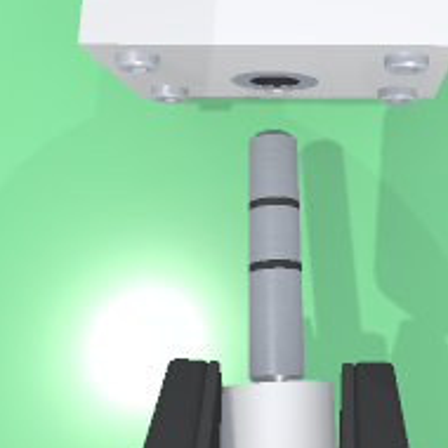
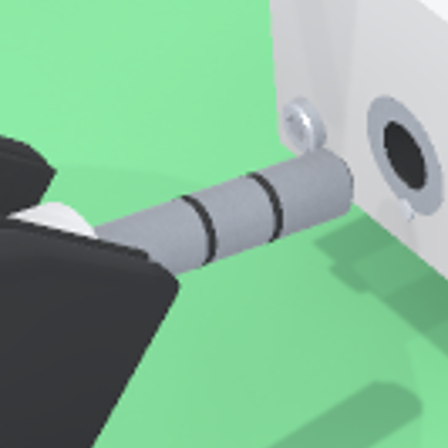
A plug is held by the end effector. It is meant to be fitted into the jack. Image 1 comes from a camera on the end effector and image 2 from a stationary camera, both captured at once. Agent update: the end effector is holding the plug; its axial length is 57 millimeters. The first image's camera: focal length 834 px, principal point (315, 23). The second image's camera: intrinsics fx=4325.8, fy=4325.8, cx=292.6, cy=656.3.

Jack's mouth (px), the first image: (274, 81)
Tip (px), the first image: (272, 135)
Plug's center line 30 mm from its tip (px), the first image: (277, 385)
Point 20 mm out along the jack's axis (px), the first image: (270, 235)
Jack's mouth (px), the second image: (405, 155)
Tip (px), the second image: (338, 179)
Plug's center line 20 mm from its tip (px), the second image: (162, 241)
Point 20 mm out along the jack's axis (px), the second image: (224, 243)
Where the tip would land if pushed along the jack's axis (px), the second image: (404, 147)
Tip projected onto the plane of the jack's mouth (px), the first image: (274, 79)
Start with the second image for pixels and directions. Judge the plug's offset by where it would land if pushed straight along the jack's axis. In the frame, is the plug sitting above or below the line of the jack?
Above
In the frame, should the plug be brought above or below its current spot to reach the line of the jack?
Below
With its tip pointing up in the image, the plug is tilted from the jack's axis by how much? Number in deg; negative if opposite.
-5.2
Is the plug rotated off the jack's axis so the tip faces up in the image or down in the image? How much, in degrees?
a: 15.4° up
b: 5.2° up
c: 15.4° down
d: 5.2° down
d
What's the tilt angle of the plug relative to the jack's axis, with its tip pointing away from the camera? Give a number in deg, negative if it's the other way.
9.8
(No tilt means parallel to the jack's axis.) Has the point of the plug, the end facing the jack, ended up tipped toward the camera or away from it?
Away from it
